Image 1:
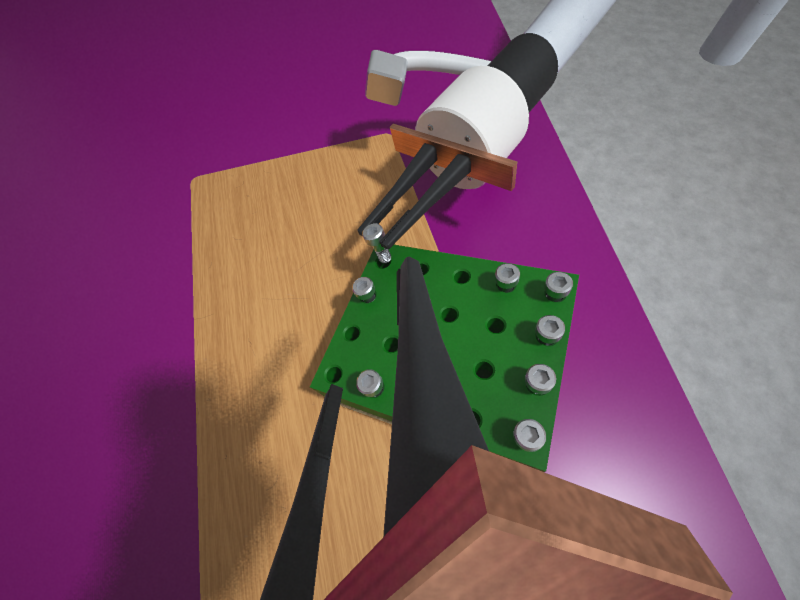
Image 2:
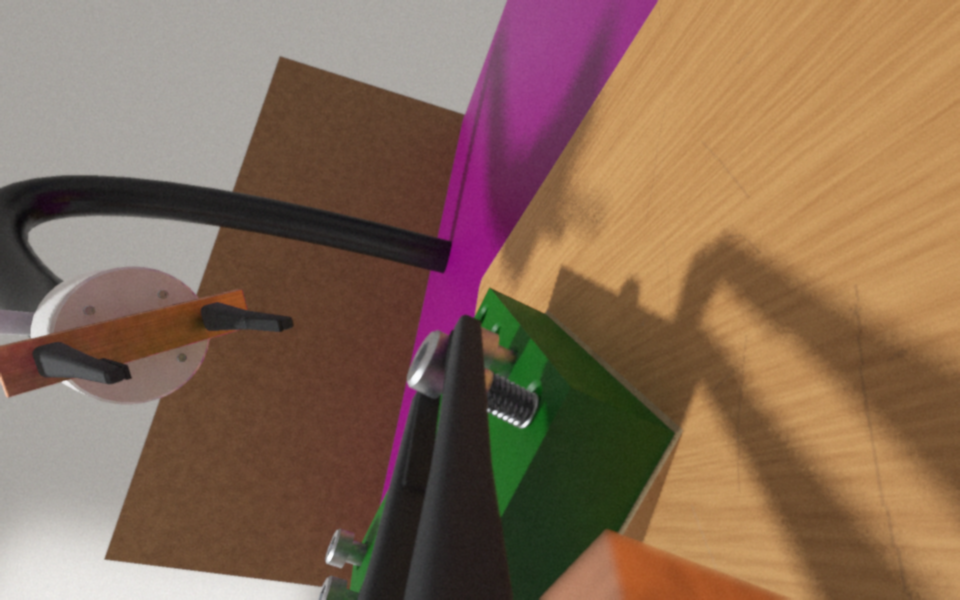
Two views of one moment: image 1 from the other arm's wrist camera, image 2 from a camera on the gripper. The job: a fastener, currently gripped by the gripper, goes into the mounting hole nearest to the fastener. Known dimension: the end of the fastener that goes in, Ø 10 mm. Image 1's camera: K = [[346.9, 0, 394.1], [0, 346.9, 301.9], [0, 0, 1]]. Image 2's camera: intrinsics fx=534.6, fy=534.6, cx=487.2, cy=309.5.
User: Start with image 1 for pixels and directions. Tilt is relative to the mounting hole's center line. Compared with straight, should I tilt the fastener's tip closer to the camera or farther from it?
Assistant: Farther from the camera.
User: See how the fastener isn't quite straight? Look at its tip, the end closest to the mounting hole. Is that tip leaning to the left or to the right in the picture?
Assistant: Right
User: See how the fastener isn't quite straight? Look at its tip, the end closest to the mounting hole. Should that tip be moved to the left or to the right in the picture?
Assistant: Left
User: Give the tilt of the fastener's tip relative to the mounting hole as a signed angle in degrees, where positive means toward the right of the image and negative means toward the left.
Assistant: +3°
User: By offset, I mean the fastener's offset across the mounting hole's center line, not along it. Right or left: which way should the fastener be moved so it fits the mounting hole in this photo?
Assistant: left
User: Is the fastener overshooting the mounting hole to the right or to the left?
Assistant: right
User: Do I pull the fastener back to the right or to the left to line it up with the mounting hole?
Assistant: left
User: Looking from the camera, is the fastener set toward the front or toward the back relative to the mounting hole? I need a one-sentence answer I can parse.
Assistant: It is set toward the back.
